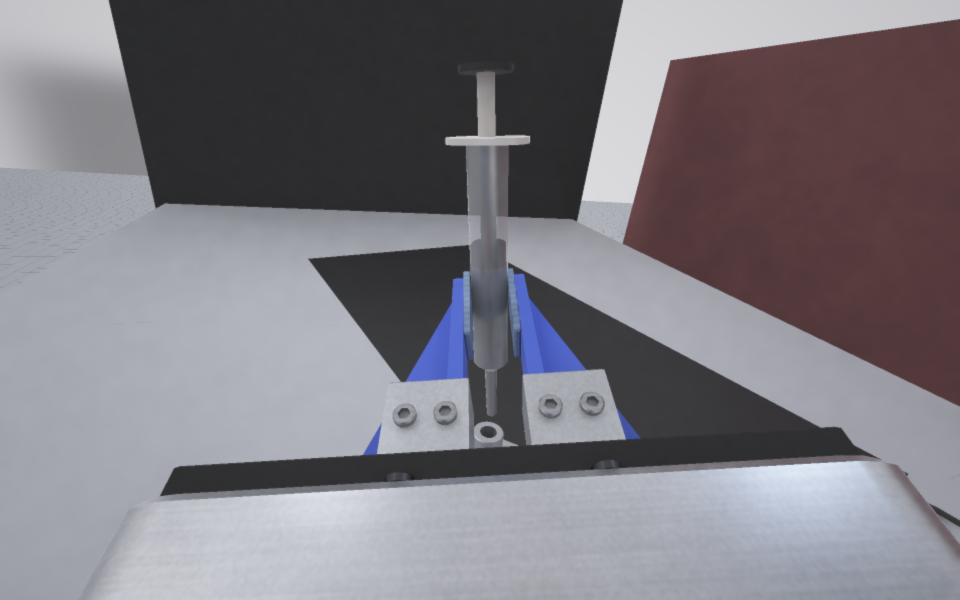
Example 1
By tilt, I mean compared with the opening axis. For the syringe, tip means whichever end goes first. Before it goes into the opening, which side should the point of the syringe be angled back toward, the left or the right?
It should be angled back toward the left.
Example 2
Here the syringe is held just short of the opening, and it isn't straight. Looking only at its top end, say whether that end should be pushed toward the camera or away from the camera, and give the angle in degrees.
Away from the camera, 1.8°
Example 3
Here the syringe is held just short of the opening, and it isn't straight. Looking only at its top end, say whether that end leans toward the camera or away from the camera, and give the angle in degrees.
Toward the camera, 1.8°
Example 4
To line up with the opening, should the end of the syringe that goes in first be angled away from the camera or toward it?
toward
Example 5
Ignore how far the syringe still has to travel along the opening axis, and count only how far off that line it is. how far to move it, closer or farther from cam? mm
farther, 2 mm
